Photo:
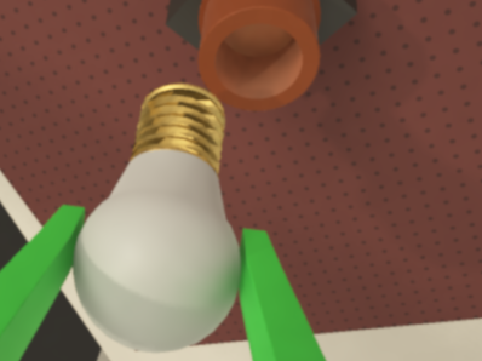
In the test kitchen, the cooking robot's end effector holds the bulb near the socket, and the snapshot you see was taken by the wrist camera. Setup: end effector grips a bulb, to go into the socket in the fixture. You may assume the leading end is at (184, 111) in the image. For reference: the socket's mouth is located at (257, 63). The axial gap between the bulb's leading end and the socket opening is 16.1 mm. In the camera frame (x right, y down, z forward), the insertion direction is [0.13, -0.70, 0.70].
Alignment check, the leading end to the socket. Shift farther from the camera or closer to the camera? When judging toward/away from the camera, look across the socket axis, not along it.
Closer

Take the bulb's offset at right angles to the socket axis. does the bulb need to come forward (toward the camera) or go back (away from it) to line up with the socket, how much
forward, 9 mm

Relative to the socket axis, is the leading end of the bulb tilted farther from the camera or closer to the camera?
Closer

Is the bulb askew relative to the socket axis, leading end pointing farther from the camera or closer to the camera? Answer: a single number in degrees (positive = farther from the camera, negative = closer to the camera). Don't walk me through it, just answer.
-10

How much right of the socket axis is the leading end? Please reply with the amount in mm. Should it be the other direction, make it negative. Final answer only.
-21

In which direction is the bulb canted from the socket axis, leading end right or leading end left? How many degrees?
2° right

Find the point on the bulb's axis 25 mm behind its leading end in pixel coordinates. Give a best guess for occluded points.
(172, 176)

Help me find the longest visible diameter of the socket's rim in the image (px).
88

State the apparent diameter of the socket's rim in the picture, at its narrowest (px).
74

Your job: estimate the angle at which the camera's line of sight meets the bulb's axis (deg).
47

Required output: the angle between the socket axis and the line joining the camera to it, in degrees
32

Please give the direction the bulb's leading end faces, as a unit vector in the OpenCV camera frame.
[0.16, -0.81, 0.56]

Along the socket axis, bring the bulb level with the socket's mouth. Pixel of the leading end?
(189, 81)

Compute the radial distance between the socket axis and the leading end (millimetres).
23
